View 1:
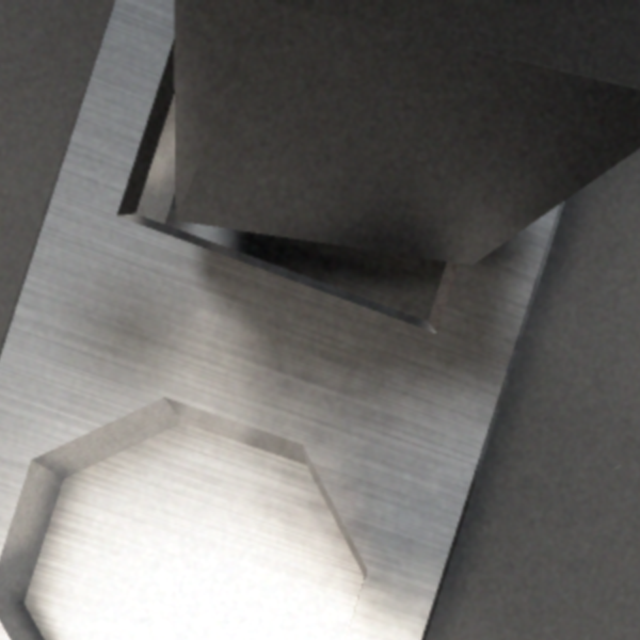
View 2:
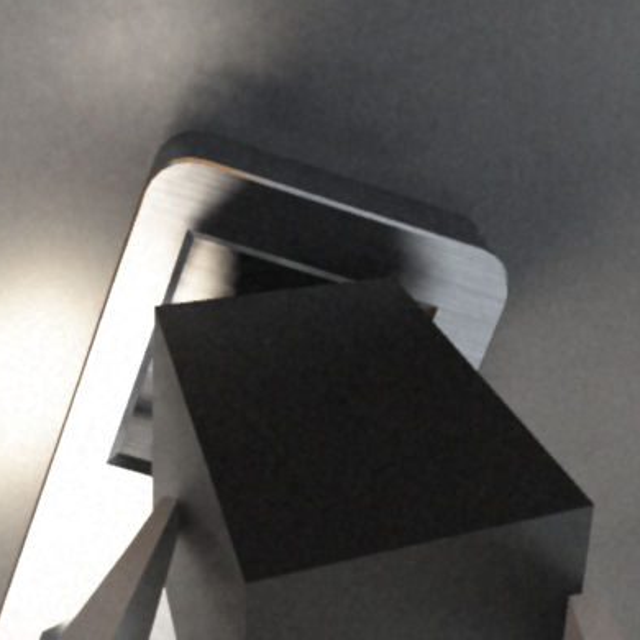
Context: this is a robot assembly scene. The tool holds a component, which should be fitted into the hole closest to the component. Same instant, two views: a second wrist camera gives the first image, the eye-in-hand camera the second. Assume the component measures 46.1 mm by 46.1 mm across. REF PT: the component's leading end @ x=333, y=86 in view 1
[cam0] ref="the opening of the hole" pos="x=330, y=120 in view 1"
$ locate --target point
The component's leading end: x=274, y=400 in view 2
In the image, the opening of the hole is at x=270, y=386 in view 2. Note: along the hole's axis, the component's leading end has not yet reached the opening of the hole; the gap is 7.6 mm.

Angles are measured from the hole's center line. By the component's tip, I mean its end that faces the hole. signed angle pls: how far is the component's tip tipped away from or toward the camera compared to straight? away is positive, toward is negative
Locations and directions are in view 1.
+3.8°
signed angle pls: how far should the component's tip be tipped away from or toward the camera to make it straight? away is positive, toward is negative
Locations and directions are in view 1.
-3.8°
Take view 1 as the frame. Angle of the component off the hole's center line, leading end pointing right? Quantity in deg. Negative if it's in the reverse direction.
-15.3
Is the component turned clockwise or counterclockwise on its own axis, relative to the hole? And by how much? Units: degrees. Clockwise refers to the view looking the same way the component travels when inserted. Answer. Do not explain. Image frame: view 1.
counterclockwise, 17.6 deg
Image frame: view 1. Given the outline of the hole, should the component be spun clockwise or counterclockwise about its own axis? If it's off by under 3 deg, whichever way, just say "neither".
clockwise
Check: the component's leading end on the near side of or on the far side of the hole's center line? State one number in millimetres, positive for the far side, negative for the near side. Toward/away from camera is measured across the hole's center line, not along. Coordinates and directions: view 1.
1.3
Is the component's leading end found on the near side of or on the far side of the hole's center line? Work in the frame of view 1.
far side
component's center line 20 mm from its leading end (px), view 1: x=372, y=22
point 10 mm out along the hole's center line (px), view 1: x=330, y=86
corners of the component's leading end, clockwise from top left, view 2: x=153, y=305, x=393, y=276, x=378, y=483, x=151, y=528
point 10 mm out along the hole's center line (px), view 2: x=271, y=414
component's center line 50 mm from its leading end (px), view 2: x=375, y=611
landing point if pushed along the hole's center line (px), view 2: x=273, y=379
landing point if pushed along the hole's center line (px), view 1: x=333, y=111
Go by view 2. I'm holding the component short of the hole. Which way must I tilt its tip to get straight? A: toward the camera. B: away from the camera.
B
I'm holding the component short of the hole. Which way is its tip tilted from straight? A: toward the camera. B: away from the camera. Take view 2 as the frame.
A
